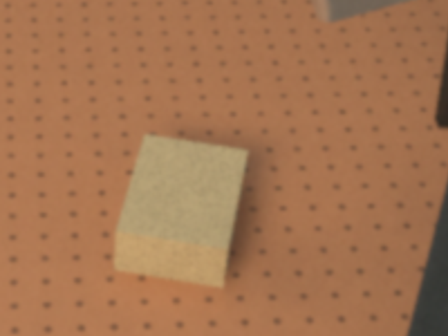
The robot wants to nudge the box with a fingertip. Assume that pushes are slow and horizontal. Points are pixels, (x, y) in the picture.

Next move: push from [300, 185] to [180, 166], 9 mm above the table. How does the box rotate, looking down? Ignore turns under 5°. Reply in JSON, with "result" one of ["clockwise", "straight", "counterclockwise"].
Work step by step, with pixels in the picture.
In the picture, it goes mostly left.
The center of mass is at [182, 208]. Projected to the push's height, it's at [182, 214].
The push's line passes above the center of mass.
Pushing left, above the center of mass, turns it counterclockwise.
Answer: {"result": "counterclockwise"}
